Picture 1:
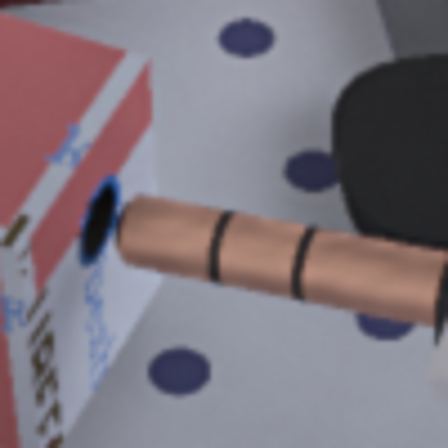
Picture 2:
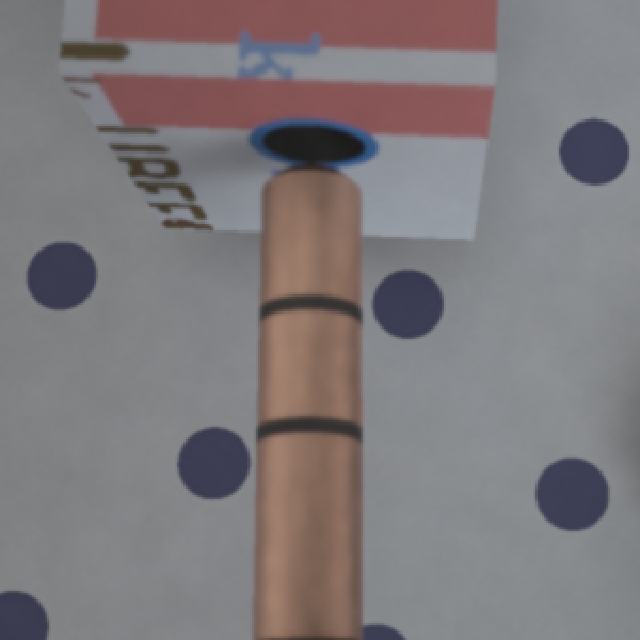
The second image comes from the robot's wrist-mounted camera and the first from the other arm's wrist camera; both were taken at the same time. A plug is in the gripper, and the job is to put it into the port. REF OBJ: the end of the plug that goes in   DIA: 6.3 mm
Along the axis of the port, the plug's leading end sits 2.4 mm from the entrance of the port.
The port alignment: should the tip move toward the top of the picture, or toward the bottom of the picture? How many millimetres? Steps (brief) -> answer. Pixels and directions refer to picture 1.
Tip at x=124, y=227, port at x=99, y=221
Gap along the axis ≈ 2.4 mm
Pushed straight in, it lands at x=99, y=219
Its miss has a component of 1.1 px toward the top of the picture
Scale that way ≈ 11.59 px/mm
Offset = 1.1 / 11.59 = 0.1 mm
So: 0.1 mm down
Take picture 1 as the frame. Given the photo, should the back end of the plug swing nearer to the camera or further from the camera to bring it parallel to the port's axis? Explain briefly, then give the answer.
If it were straight, the plug would be seen about 71° from end-on
It's seen about 69° from end-on
Its back end leans 71 - 69 = 2° nearer to the camera, so its tip points further from the camera
So: further
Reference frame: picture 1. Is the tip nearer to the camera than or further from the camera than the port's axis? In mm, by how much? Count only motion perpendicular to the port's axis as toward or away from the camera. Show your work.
Picture 1: tip at x=124, y=227, port at x=99, y=221
Picture 2: tip at x=311, y=179, port at x=314, y=144
Let g be the gap along the axis, d the offset away from picture 1's camera, and s the offset downward in picture 1
s ≈ -0.1 mm
In picture 1 it looks 2.2 mm out along the axis: 0.94 g + 0.33 d = 2.2
In picture 2 it looks 0.0 mm across the axis (right is positive): 0.73 d - 0.69 s = 0.0
Solving: g = 2.4 mm, d = -0.1 mm
So: 0.1 mm nearer
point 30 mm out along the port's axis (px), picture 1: x=423, y=323
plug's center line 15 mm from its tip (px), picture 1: x=287, y=260
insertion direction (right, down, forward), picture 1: [-0.92, -0.30, 0.25]
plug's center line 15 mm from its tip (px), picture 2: x=309, y=405
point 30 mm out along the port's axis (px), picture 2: x=285, y=616
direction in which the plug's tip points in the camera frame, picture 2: [-0.01, -0.96, 0.27]
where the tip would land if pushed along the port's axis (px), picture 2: x=314, y=143
